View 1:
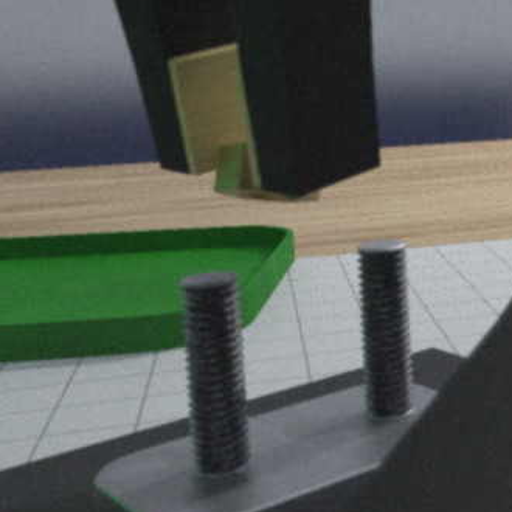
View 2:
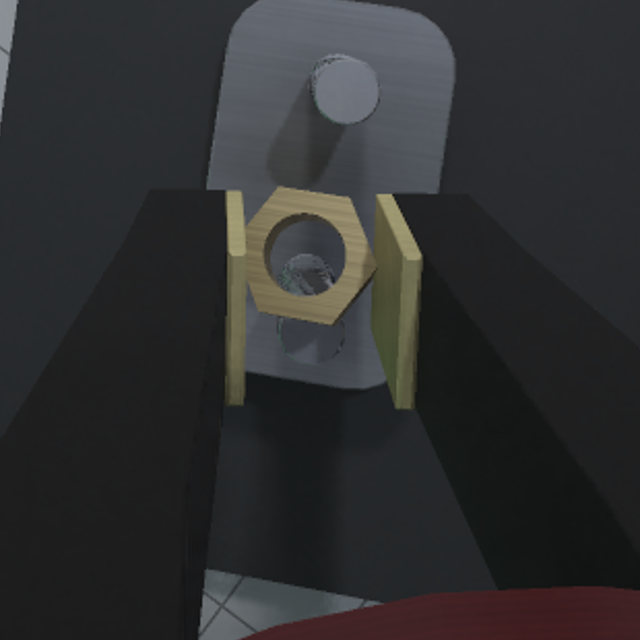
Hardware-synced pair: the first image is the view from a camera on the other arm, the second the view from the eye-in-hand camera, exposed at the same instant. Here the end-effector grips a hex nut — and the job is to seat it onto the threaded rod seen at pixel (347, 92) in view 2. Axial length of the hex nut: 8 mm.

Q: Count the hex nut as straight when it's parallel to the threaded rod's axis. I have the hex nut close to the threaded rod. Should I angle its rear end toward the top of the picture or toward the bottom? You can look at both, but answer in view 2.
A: Bottom

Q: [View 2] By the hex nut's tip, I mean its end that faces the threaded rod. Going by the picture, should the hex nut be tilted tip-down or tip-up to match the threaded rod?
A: tip-up

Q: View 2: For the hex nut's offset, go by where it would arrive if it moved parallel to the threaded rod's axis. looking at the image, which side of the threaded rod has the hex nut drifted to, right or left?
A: left

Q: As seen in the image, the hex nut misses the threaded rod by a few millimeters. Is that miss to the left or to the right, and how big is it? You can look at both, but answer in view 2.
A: To the left, 6 mm

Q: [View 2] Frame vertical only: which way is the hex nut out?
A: Toward the bottom

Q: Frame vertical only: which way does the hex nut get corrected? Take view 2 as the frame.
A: Toward the top

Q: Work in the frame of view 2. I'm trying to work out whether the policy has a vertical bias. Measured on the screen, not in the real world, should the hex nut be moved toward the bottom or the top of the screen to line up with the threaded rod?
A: Top

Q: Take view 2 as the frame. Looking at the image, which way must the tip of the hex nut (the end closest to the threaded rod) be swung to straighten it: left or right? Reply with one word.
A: left
